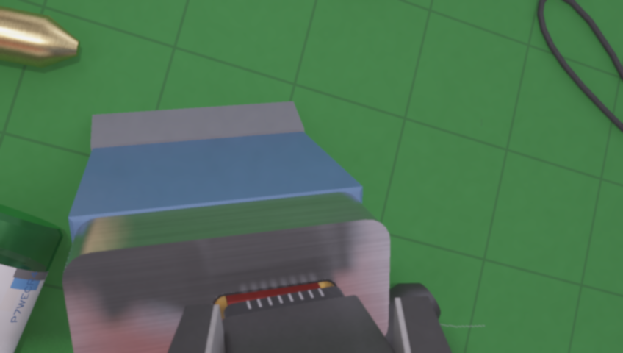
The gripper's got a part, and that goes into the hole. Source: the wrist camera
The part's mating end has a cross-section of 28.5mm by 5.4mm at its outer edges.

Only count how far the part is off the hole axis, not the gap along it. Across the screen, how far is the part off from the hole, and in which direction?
1.3 mm to the right
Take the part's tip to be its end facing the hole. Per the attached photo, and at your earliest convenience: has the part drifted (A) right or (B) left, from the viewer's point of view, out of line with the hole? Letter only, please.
A
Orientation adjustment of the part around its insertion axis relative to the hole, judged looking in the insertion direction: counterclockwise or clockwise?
clockwise
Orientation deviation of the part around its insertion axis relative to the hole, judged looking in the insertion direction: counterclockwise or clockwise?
counterclockwise
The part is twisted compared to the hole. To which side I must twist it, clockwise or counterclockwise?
Clockwise
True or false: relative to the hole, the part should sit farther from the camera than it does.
False
